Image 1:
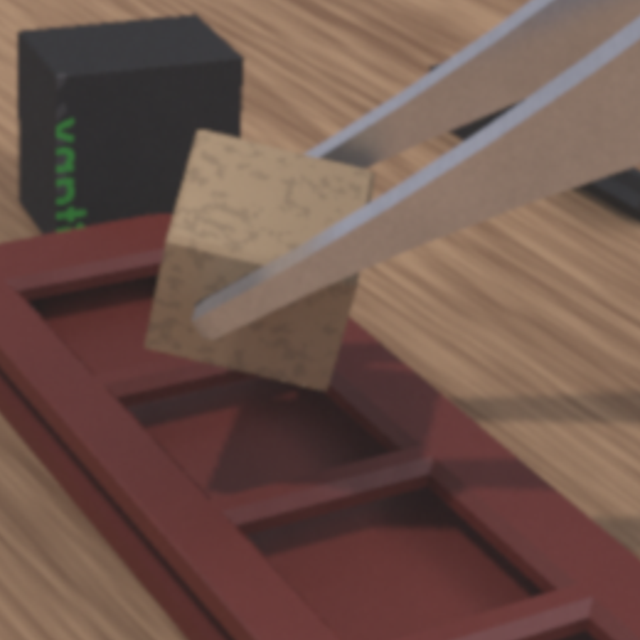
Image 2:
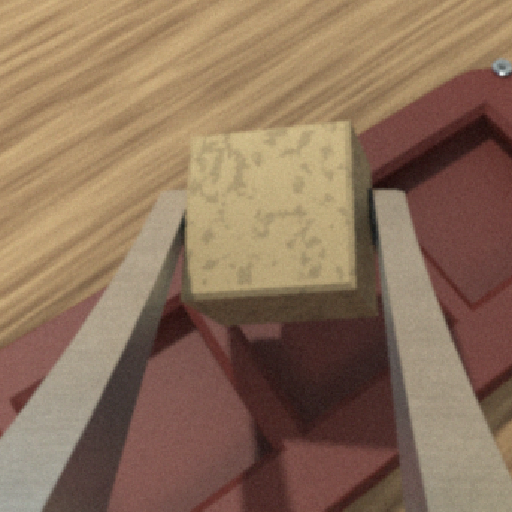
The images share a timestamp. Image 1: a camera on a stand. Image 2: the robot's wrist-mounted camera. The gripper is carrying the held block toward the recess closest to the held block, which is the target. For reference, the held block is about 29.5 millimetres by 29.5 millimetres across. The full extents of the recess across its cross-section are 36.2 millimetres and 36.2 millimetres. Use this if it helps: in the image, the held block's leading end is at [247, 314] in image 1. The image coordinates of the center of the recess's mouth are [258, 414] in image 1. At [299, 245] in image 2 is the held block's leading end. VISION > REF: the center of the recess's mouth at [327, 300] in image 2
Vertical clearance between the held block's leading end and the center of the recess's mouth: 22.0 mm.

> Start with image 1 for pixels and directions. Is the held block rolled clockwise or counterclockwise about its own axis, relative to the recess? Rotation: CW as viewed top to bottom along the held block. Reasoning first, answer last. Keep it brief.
Across its bottom, its midline runs from [165, 294] to [330, 333]
Matched to the recess, that would run from [172, 329] to [320, 299]
So it's rolled about 35° clockwise
=> Clockwise
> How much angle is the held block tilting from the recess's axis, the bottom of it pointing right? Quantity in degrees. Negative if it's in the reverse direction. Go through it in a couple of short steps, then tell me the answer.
Bottom at [247, 314]
20 mm back along its center line: [271, 219]
If it were straight, that would be at [253, 202]
The difference has a component of 18.8 px right
At about 6.36 px/mm, that's 18.8 / 6.36 = 3.0 mm
Its top leans asin(3.0 / 20) = 9° that way, so its bottom points left
=> -9
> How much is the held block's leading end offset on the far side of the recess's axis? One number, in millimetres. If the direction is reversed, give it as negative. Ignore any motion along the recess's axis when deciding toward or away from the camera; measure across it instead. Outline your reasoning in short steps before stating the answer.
Image 1: bottom at [247, 314], recess at [258, 414]
Image 2: bottom at [299, 245], recess at [327, 300]
Let g be the gap along the axis, d the offset away from image 1's camera, and s the offset to the right in image 1
s ≈ -2.7 mm
In image 1 it looks 16.2 mm out along the axis: 0.86 g + 0.51 d = 16.2
In image 2 it looks -5.5 mm across the axis (right is positive): 1.0 d + 0.1 s = -5.5
Solving: g = 21.9 mm, d = -5.2 mm
=> -5.2
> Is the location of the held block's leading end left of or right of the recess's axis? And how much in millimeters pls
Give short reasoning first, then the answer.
Bottom at [247, 314], recess at [258, 414]
Gap along the axis ≈ 22.0 mm
Pushed straight in, it lands at [241, 429]
Its miss has a component of 16.1 px left
Scale that way ≈ 5.91 px/mm
Offset = 16.1 / 5.91 = 2.7 mm
=> Left, 2.7 mm
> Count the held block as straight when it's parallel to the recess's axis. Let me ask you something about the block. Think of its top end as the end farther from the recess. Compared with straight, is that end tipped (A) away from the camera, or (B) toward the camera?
B
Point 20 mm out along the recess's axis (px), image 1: [264, 310]
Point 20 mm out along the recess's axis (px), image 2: [327, 260]
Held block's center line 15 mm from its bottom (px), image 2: [279, 222]
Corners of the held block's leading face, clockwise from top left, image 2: [233, 184], [366, 172], [373, 312], [229, 322]
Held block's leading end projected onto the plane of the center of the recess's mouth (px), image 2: [302, 290]
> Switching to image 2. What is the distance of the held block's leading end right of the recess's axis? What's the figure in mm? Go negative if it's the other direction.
-5.4
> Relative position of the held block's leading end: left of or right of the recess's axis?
Left
